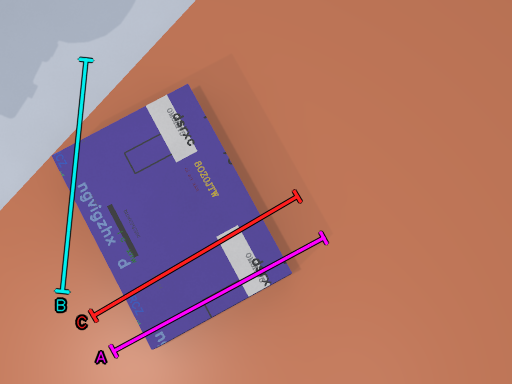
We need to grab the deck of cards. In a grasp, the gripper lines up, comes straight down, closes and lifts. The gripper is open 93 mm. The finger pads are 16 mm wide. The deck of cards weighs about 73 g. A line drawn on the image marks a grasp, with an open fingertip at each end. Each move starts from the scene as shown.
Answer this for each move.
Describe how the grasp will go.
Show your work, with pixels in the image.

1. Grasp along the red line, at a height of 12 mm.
Open fingertips: [93, 315] and [297, 196]
Way in: clear.
The fingers overlap it by 6 mm from their tips.
Width at the pads: 61 mm
Once gripped, the pads press on it head-on.
Weight: about 73 g
Center of mass: [172, 216], 19 mm horizontally from the middle of where it's gripped
The pads can hold that.
Answer: It's held firmly, and lifts cleanly.

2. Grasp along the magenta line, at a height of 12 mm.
Open fingertips: [113, 351] and [323, 237]
Way in: clear.
The fingers overlap it by 5 mm from their tips.
Width at the pads: 61 mm
Once gripped, the pads press on it head-on.
Weight: about 73 g
Center of mass: [172, 216], 38 mm horizontally from the middle of where it's gripped
The pads can hold that.
Answer: It's held firmly, and lifts cleanly.
